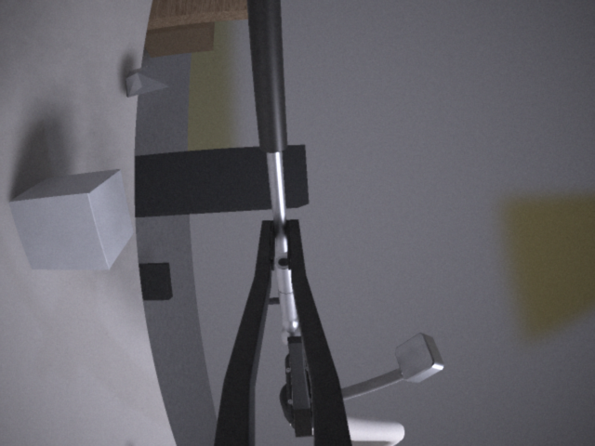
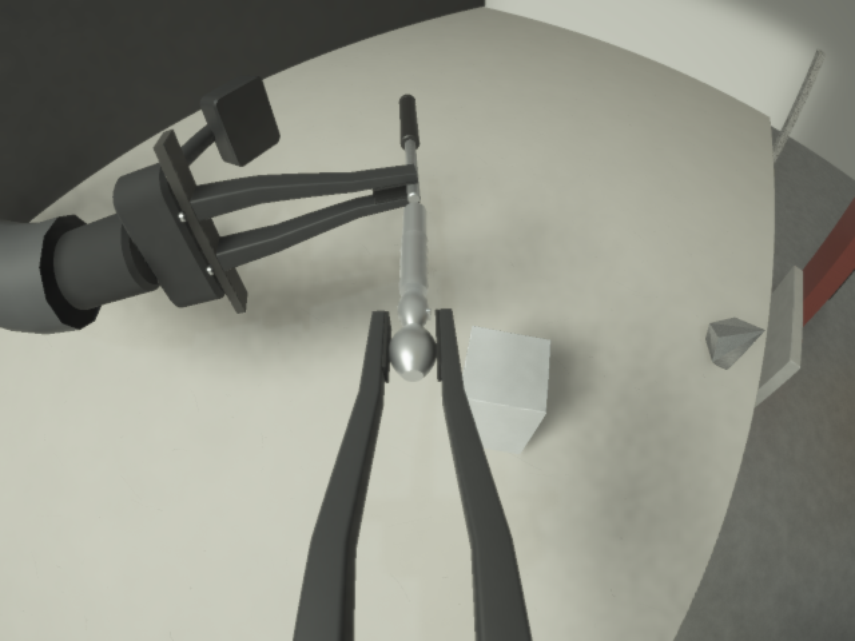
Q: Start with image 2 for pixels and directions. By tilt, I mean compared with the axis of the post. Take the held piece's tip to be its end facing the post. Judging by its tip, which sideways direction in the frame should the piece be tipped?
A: Left
